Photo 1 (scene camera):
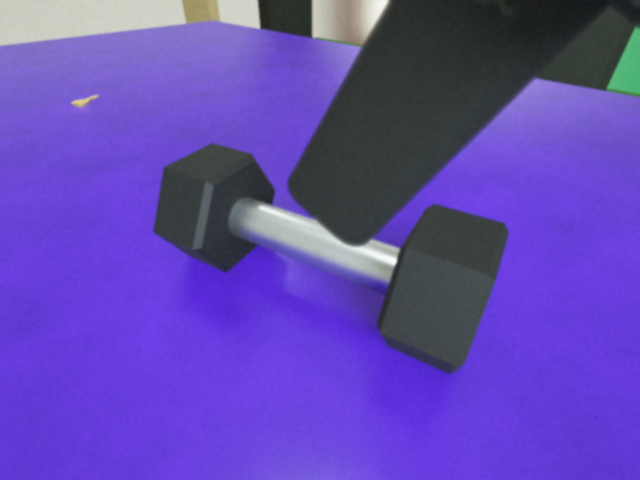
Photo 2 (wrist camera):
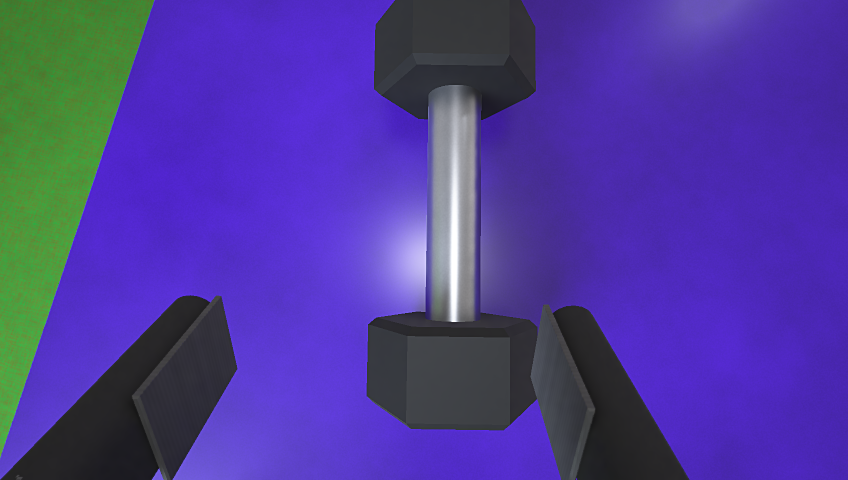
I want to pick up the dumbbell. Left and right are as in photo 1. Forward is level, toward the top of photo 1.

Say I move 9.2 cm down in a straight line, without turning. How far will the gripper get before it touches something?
About 4.0 cm
